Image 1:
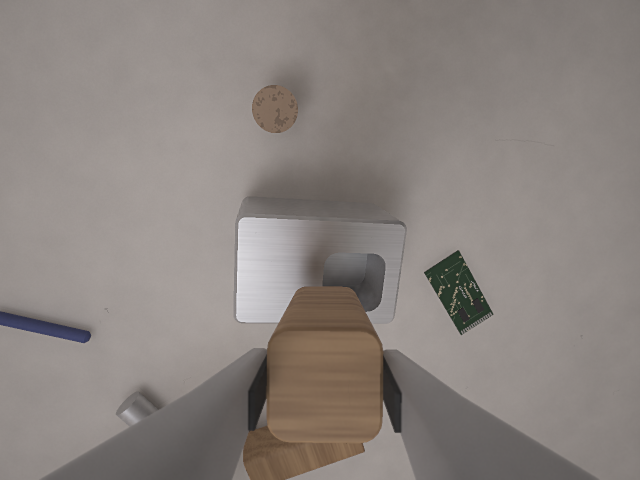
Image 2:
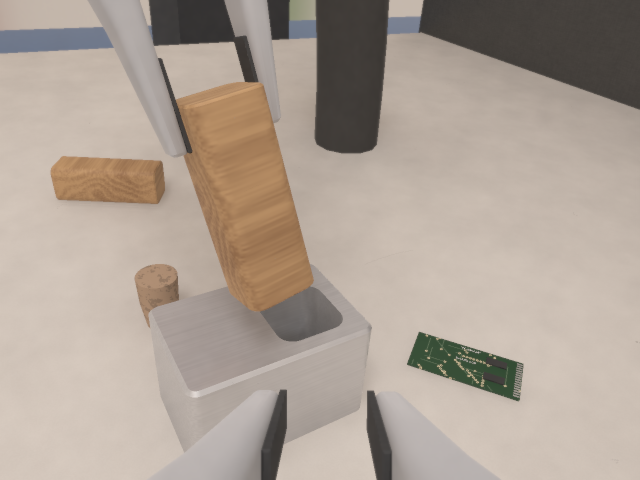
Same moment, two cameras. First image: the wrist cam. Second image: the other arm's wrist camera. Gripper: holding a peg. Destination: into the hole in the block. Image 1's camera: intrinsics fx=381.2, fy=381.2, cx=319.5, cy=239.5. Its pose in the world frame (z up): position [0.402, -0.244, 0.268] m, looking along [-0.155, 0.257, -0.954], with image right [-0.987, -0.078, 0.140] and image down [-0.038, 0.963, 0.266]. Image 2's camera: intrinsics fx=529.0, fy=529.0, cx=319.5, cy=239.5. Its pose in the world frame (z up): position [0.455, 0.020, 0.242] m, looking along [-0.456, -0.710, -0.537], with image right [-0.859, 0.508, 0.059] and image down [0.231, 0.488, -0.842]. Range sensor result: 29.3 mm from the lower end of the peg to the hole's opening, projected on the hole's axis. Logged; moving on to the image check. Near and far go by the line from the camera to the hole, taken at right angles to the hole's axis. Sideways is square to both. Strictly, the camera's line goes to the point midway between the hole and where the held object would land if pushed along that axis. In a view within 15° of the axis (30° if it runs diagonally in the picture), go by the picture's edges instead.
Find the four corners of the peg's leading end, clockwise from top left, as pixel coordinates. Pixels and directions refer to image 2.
(228, 290), (283, 263), (317, 283), (257, 314)
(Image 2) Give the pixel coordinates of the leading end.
(271, 287)
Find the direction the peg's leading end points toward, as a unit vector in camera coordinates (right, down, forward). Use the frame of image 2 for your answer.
[0.22, 0.88, 0.41]
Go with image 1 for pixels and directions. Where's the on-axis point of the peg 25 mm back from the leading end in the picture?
(325, 330)
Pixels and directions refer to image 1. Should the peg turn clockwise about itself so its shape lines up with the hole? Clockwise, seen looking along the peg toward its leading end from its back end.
yes
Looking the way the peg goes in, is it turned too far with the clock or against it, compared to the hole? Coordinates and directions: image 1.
Against it
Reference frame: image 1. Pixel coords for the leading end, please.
(325, 318)
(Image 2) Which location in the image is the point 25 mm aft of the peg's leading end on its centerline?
(257, 239)
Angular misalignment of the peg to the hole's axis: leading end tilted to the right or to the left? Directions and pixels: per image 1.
right
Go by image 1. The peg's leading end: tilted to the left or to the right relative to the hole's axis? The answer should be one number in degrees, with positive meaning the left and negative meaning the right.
-2
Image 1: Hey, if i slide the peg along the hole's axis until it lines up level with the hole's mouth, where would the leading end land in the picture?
(317, 295)
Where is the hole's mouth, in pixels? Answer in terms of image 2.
(300, 312)
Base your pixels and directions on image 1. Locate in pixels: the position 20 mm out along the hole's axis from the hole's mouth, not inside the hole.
(361, 296)
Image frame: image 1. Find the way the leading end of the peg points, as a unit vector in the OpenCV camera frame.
[0.02, -0.01, 1.00]
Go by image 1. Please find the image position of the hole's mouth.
(353, 283)
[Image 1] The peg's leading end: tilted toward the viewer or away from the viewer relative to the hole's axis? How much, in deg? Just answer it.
17° away
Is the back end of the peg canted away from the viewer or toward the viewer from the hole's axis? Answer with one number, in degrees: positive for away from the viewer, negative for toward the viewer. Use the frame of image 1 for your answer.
-17
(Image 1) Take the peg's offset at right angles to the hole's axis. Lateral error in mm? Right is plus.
-22.4 mm
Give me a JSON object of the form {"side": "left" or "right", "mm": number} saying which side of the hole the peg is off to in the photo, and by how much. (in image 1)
{"side": "left", "mm": 22.4}
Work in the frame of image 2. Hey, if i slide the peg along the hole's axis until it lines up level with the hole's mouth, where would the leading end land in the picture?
(271, 334)
